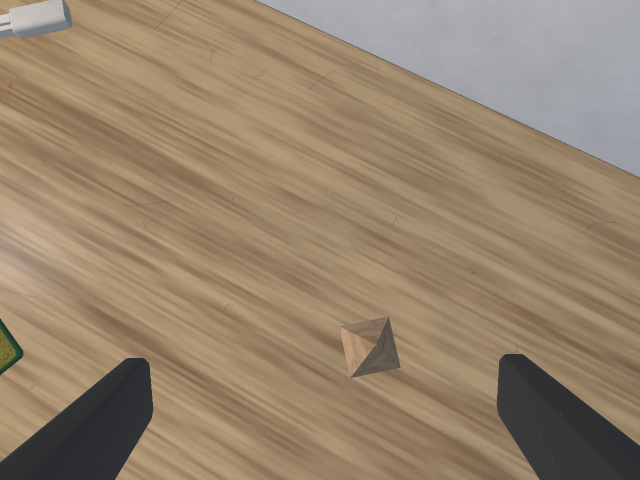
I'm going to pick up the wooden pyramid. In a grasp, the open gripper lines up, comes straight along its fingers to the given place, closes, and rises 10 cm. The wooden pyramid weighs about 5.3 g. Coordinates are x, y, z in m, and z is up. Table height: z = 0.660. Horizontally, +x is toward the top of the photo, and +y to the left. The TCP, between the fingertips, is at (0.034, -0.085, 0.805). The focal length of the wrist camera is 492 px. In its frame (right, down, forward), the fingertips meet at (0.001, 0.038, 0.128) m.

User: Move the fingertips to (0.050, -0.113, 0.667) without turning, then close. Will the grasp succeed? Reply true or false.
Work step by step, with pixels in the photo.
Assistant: Open fingertips: (292, 343) and (459, 341)
Their height above the table: 0.007 m
Way in: clear.
The fingers overlap it by 0.024 m from their tips.
Width at the pads: 0.024 m
Once gripped, the pads press on it about 25° from head-on.
Weight: about 5.3 g
Center of mass: (371, 346)
The pads can hold that.
Answer: true
